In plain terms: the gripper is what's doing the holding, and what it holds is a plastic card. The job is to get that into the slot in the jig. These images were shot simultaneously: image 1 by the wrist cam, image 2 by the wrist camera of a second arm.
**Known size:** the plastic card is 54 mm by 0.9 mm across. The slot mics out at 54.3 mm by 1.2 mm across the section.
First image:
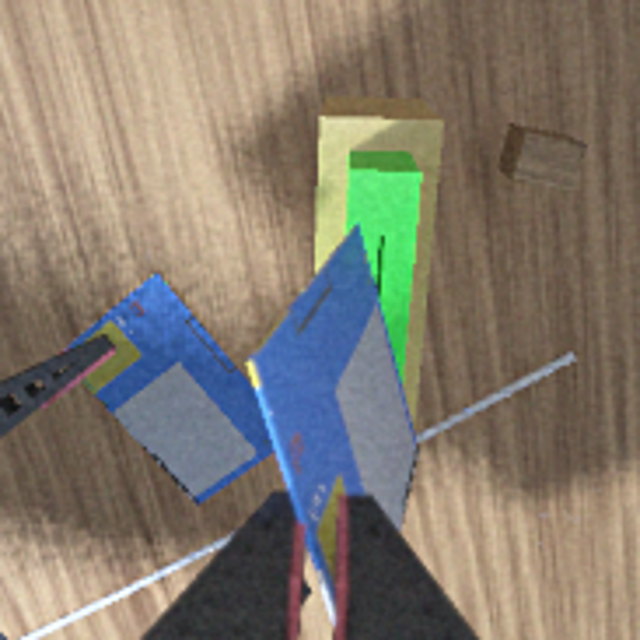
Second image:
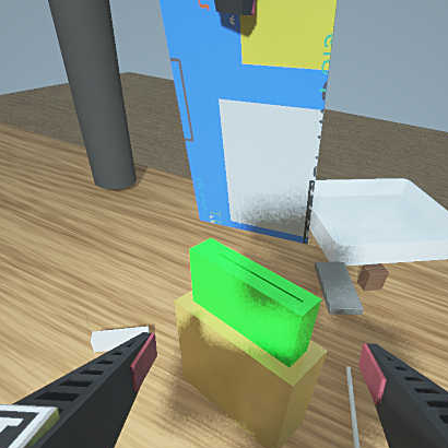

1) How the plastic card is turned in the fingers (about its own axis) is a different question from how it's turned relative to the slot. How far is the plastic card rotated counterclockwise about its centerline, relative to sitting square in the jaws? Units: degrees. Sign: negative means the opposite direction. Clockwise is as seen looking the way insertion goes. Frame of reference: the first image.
19
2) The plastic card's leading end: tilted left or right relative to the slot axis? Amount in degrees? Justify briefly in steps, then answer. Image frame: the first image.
Leading end at (388, 342)
50 mm back along its center line: (352, 435)
If it were straight, that would be at (402, 437)
The difference has a component of 49.3 px left
At about 5.87 px/mm, that's 49.3 / 5.87 = 8.4 mm
Its back end leans asin(8.4 / 50) = 10° that way, so its leading end points right
Final answer: 10 deg right
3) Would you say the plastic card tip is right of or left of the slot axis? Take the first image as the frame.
right
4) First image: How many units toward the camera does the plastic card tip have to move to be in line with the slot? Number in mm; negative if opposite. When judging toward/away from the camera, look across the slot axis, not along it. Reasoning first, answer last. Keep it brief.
The first image: leading end at (388, 342), slot at (374, 345)
The second image: leading end at (251, 231), slot at (258, 276)
Let g be the gap along the axis, d the offset away from the first image's camera, and s the offset to the right in the first image
s ≈ 3.5 mm
In the first image it looks -0.5 mm out along the axis: 0.33 g + 0.95 d - 0.02 s = -0.5
In the second image it looks 20.3 mm out along the axis: 0.8 g - 0.27 d + 0.54 s = 20.3
Solving: g = 20.5 mm, d = -7.6 mm
Final answer: -7.6
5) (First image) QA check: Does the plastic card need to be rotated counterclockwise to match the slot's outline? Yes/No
No
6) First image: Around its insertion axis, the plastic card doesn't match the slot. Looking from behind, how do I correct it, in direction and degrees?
Clockwise by 19°
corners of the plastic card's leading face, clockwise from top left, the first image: (357, 229), (361, 228), (417, 444), (414, 445)
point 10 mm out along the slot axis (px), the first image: (375, 359)
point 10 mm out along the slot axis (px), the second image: (259, 259)
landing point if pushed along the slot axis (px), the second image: (248, 267)
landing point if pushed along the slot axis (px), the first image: (385, 314)
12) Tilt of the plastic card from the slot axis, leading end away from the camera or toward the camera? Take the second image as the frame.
away
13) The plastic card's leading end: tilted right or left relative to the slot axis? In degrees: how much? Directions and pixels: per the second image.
5 deg right
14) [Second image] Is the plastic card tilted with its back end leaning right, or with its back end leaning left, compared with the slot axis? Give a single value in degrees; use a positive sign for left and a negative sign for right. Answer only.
5
